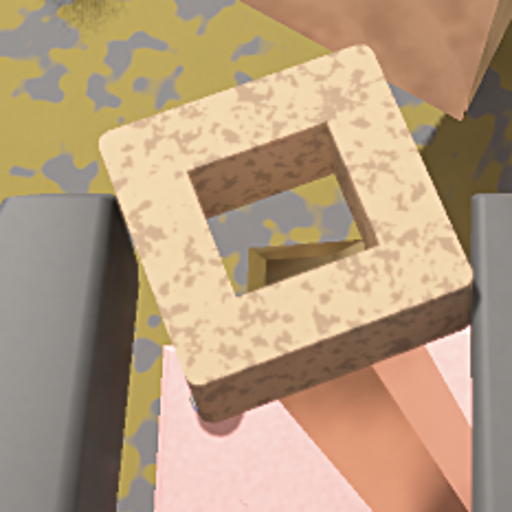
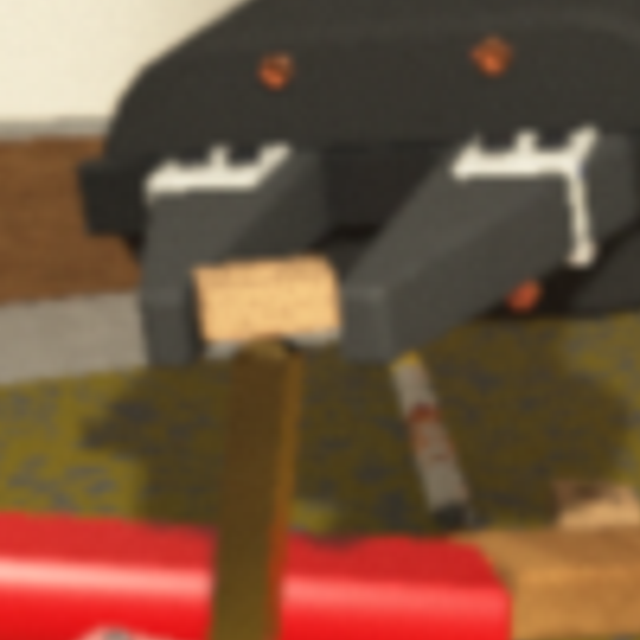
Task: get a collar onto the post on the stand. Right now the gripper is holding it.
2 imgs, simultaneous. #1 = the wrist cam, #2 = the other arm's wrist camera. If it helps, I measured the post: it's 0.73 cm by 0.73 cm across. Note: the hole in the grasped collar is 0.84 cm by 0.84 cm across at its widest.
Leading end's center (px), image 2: [267, 323]
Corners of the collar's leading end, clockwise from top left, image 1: [114, 187], [373, 96], [476, 327], [204, 429]
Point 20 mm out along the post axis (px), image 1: [194, 139]
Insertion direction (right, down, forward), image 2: [-0.07, 0.99, 0.12]
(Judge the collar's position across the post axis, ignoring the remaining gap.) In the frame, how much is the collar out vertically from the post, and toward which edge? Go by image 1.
1.3 mm, toward the top edge
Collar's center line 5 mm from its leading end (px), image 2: [264, 284]
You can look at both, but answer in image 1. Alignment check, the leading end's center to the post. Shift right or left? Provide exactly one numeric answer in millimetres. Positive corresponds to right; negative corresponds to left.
-0.1
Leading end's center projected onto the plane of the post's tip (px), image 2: [266, 338]
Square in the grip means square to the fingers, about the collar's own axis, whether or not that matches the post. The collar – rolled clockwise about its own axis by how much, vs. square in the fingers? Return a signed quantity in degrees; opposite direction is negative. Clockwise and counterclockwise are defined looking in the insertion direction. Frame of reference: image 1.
-22.2
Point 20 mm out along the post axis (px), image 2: [283, 181]
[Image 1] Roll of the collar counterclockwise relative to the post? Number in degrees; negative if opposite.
22.2
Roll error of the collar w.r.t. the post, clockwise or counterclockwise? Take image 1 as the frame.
Counterclockwise
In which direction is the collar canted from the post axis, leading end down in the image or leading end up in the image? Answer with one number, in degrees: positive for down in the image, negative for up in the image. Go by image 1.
2.3
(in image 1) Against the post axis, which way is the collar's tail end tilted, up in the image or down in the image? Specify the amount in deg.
2.3 degrees up
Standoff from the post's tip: 2.0 mm
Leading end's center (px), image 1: [292, 256]
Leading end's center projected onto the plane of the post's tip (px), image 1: [301, 269]
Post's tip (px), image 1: [298, 289]
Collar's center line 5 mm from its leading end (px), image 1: [284, 218]
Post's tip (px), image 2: [270, 337]
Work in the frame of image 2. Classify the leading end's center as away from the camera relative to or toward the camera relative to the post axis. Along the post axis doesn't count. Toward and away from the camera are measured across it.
Toward
